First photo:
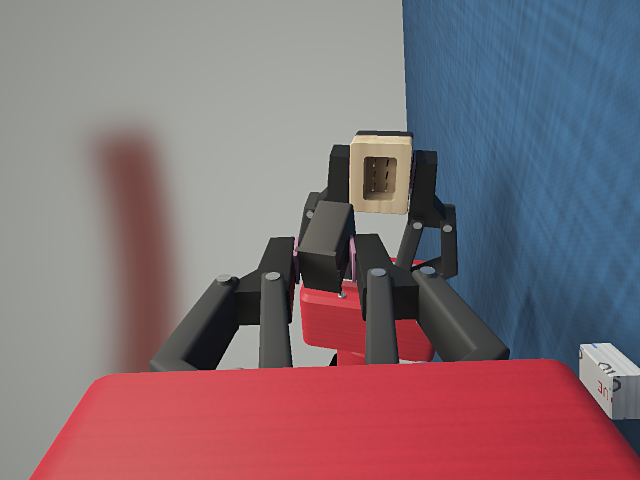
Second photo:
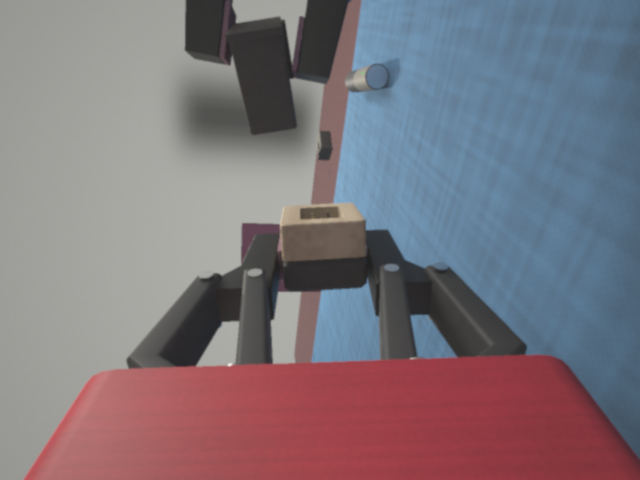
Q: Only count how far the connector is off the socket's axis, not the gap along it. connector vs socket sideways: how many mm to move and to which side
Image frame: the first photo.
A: 11.7 mm, right
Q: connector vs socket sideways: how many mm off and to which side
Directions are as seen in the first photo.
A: 11.7 mm, left
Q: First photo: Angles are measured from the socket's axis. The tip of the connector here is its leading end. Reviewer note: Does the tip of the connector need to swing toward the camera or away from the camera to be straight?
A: The tip needs to swing 20.6° away from the camera.
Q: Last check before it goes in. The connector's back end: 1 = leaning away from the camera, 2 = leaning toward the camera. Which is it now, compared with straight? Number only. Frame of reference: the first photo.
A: 1
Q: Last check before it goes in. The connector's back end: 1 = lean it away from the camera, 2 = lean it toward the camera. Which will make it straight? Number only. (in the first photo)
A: 2
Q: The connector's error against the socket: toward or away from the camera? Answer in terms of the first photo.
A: Away
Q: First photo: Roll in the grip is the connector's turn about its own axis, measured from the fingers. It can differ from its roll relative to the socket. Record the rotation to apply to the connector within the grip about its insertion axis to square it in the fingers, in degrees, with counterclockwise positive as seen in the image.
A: -5.7°
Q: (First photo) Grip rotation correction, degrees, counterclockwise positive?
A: -5.7°
